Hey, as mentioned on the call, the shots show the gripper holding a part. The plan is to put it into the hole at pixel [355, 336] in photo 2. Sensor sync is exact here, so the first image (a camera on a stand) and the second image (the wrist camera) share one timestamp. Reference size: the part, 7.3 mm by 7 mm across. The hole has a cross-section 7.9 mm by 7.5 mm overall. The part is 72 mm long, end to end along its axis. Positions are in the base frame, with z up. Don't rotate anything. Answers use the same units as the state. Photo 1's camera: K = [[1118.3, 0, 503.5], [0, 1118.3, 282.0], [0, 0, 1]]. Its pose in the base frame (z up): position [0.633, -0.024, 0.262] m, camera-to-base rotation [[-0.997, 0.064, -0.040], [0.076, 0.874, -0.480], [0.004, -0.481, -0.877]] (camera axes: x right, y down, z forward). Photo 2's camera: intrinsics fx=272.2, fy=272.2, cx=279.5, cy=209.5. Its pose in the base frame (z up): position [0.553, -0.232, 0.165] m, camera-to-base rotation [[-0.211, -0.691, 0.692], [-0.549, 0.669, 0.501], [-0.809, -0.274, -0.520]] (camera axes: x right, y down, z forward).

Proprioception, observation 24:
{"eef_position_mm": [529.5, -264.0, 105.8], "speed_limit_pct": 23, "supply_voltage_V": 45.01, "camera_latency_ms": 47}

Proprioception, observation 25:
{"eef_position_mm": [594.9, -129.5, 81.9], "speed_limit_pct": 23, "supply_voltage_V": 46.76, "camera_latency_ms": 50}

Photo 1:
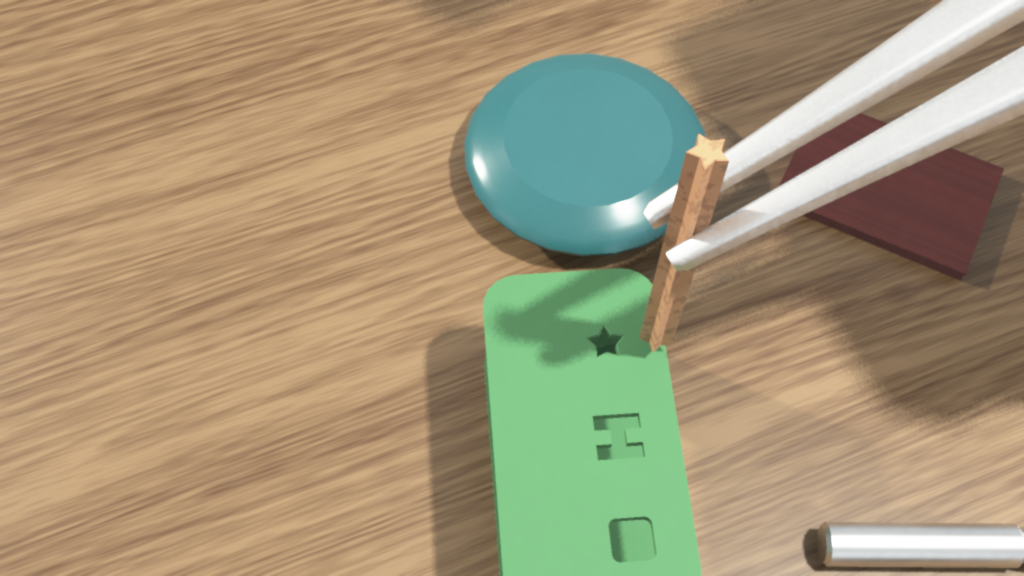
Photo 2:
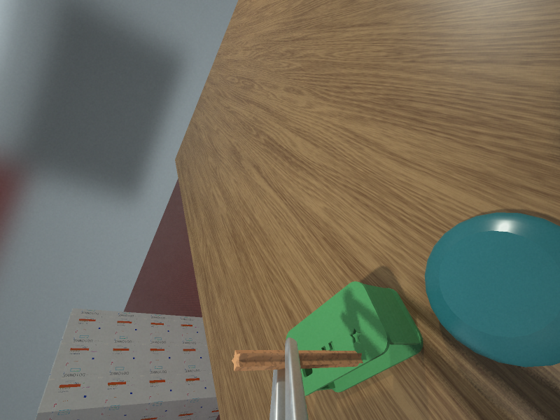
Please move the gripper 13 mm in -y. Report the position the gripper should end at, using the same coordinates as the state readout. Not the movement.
[594.9, -142.5, 81.9]
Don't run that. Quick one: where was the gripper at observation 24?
[529.5, -264.0, 105.8]
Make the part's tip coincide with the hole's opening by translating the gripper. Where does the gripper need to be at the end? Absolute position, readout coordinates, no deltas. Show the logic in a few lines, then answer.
Now at [594.9, -129.5, 81.9]
Move by [10.8, -1.2, -3.2]
x: 594.9 + 10.8 = 605.7
y: -129.5 - 1.2 = -130.7
z: 81.9 - 3.2 = 78.7
Answer: [605.7, -130.7, 78.7]
